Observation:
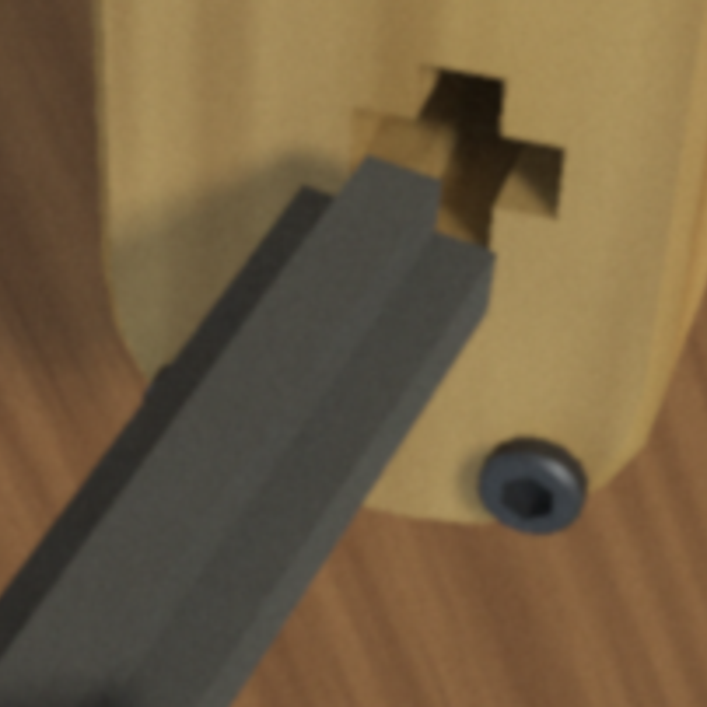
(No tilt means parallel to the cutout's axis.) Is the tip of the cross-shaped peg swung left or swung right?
It's swung right.
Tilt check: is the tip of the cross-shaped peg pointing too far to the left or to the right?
right
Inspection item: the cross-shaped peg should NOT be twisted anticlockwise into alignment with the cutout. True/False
False
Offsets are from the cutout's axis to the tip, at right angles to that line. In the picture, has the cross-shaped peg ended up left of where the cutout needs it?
Yes
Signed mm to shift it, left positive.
-0.6 mm
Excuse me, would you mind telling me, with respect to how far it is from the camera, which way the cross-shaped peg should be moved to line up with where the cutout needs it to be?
Nearer the camera
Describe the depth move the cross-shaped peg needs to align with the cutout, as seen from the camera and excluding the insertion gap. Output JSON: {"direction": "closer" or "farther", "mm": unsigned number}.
{"direction": "closer", "mm": 2.2}
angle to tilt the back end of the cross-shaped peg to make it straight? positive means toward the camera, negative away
+6°
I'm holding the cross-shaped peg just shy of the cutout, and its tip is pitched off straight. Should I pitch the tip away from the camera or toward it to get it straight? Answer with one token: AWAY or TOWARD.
AWAY
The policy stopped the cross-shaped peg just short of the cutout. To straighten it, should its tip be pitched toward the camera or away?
Its tip should be pitched away from the camera.
